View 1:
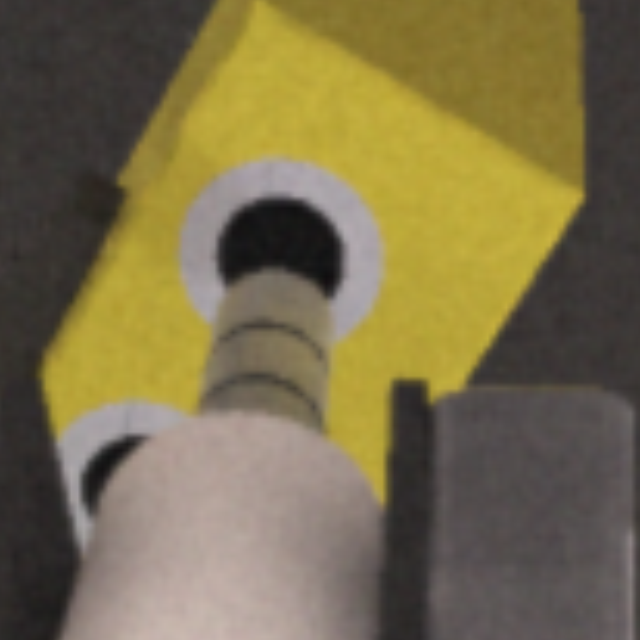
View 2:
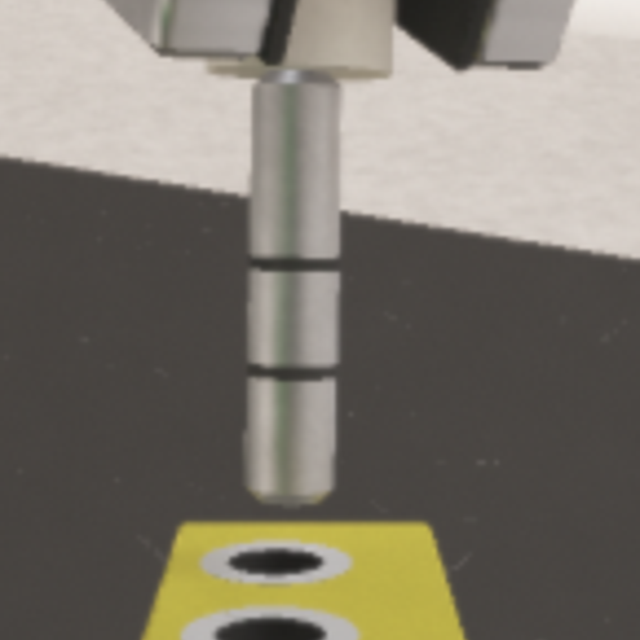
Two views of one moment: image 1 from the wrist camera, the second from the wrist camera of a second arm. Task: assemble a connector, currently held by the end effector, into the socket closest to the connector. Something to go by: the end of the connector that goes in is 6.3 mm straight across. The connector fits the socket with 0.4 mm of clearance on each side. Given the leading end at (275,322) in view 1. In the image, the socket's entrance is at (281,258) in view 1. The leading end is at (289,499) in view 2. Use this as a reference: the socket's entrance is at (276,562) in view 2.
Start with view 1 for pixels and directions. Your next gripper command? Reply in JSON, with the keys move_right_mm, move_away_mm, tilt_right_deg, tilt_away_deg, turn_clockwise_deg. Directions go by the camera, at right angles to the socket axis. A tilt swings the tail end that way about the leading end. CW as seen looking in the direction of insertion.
{"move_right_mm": -0.6, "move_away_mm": -1.6, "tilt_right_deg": -2, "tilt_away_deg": 2, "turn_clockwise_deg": 0}
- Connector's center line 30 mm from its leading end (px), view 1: (241,552)
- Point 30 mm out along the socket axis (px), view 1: (221,485)
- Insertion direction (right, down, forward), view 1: [0.03, -0.49, 0.87]
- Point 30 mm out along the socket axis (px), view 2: (274,149)
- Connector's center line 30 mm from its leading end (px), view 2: (298,73)
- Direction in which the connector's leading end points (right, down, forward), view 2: [-0.02, 0.99, 0.17]
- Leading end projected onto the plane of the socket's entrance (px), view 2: (289,567)
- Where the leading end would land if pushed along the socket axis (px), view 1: (284,289)
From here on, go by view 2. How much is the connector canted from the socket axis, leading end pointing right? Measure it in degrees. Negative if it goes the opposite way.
-1
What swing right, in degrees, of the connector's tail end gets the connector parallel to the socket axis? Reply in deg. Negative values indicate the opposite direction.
-1
